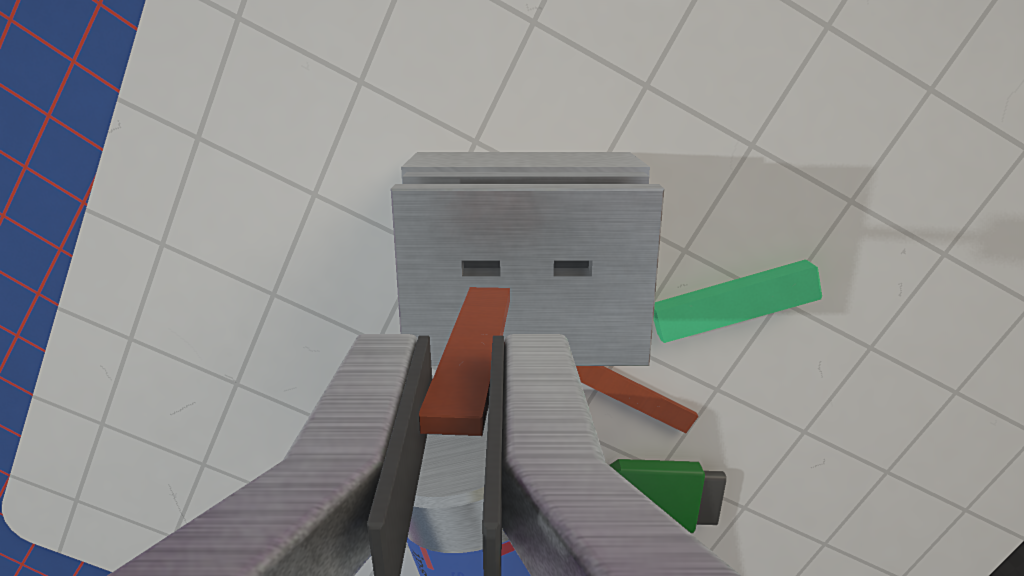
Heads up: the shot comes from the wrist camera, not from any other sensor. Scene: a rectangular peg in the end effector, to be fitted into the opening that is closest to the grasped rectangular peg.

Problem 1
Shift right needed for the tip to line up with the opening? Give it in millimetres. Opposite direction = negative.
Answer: -3
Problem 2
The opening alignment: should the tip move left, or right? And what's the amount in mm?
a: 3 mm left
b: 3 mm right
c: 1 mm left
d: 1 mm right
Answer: a
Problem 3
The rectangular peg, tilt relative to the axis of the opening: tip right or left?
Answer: Right
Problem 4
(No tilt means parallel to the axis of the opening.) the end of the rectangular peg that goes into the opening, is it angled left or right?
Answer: right
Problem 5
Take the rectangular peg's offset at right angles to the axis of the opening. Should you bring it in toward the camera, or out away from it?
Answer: Out away from it
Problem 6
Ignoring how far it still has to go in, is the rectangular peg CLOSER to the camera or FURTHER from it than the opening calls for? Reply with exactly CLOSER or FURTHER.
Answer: CLOSER
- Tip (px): (490, 293)
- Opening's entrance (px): (481, 268)
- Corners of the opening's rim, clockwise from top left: (461, 260), (500, 260), (500, 276), (461, 276)
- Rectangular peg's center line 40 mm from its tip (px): (459, 394)
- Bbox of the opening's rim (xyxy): [461, 260, 500, 276]
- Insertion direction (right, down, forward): [0.00, -0.34, 0.94]
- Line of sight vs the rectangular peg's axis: 20.5°
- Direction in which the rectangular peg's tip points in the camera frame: [0.07, -0.33, 0.94]
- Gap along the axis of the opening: 23 mm
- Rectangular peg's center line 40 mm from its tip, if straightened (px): (479, 398)
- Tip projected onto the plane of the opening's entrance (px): (493, 258)
